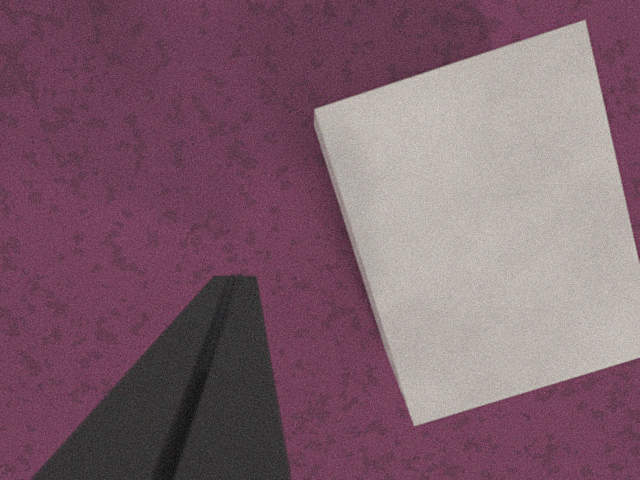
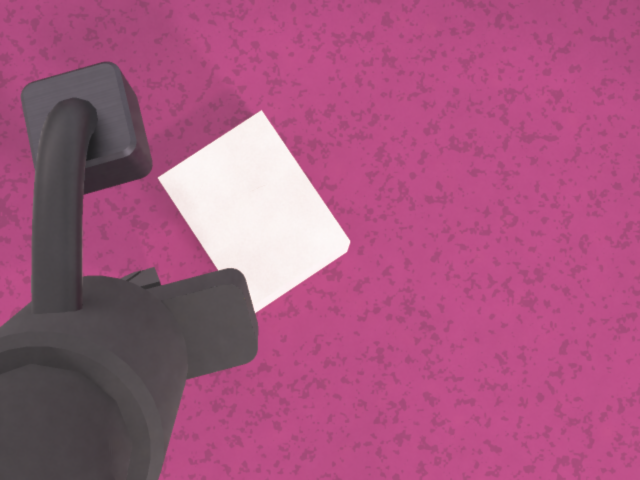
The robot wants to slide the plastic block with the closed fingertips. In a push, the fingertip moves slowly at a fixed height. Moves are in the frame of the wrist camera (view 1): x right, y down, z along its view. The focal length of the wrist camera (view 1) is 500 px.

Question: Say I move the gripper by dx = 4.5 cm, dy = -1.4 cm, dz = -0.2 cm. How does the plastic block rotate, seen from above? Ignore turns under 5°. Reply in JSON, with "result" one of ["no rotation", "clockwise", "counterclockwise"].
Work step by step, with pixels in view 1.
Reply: The push goes from [237, 299] to [412, 244].
In view 1, it goes mostly right.
The center of mass is at [461, 222]. Projected to the push's height, it's at [472, 226].
The push's line passes through the center of mass.
Pushing right, through the center of mass, slides it with almost no turn.
Answer: {"result": "no rotation"}
